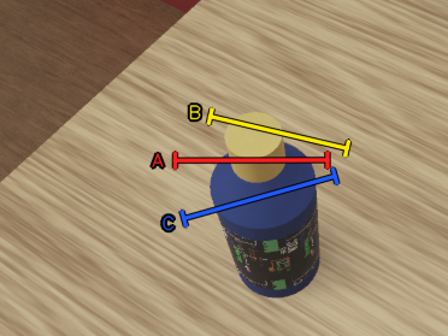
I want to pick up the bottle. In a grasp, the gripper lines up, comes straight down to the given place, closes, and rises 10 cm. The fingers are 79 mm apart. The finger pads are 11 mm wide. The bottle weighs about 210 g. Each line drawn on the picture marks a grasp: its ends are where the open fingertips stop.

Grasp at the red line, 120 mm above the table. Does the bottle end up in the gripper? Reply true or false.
true
